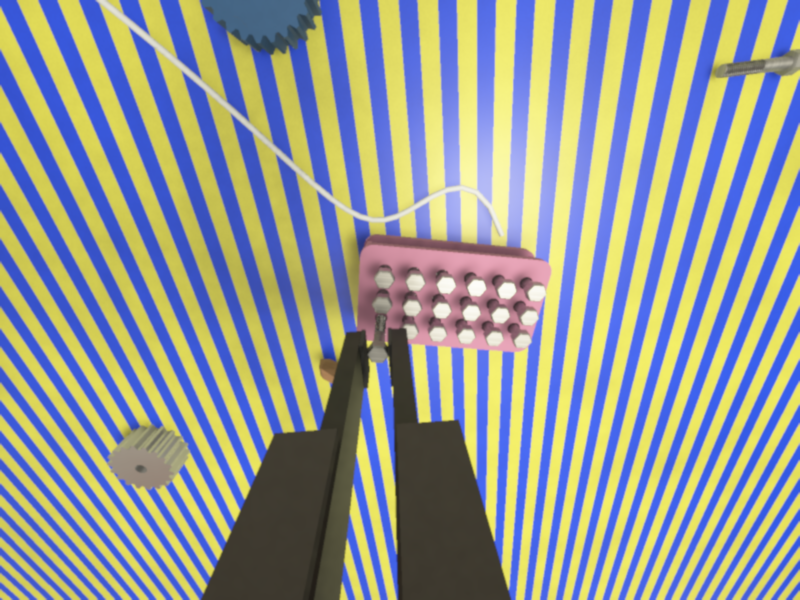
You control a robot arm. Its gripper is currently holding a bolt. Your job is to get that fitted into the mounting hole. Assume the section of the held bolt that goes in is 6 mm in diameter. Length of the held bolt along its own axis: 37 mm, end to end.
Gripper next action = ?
It's lined up and straight, so guide it straight in.
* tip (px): (381, 319)
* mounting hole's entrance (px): (381, 317)
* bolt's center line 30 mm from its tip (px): (378, 347)
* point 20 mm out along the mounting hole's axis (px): (379, 334)
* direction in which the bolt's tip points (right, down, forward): [-0.01, -0.40, 0.92]
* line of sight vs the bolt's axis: 27°
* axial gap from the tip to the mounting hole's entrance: 0.1 cm
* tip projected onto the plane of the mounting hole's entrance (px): (381, 317)
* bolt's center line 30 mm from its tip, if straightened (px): (378, 347)
